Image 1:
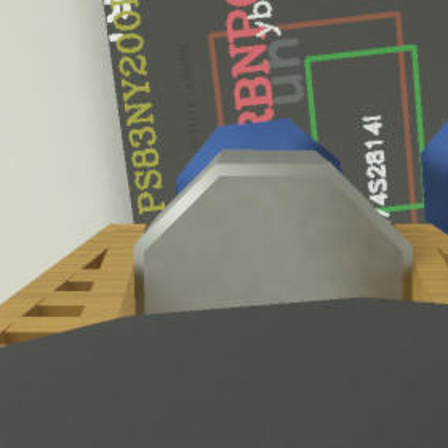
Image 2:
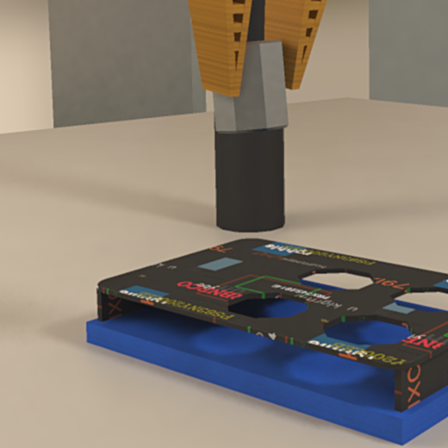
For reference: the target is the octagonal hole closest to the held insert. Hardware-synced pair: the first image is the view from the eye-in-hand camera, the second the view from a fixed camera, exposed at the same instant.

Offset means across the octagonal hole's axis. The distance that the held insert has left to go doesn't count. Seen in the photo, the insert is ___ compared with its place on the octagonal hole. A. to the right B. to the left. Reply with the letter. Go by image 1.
B
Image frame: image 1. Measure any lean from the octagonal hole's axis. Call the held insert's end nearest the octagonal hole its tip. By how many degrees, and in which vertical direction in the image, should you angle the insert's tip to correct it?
5° up
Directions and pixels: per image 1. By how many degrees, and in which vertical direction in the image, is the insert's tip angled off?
5° down
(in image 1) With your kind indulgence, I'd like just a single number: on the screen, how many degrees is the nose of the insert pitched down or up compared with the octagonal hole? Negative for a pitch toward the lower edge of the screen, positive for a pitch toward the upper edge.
-5°
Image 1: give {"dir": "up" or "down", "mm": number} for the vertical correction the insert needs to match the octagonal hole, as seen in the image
{"dir": "down", "mm": 6.3}
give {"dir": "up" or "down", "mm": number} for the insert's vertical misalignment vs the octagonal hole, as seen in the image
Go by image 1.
{"dir": "up", "mm": 6.3}
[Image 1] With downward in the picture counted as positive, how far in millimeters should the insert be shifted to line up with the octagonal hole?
+6.3 mm
